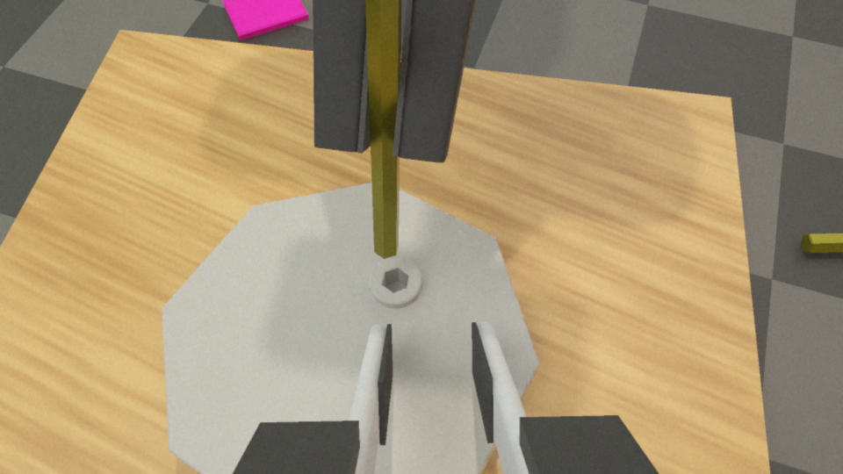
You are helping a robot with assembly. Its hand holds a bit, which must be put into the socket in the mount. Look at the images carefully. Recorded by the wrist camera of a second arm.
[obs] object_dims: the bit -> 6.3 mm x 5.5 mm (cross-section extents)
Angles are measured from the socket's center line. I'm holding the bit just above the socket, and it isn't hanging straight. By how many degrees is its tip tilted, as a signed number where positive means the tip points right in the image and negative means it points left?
-3°
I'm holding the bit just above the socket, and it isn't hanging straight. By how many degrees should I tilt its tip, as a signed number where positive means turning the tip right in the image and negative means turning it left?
3°
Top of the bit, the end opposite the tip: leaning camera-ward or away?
Away
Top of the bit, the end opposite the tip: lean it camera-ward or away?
Camera-ward
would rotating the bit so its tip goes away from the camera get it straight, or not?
yes
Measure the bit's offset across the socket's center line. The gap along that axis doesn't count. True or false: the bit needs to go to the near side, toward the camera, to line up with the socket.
True
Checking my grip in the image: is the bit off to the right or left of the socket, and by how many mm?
Left, 1.7 mm
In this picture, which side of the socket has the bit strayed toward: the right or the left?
It has strayed toward the left.
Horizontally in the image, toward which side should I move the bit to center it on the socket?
The right.
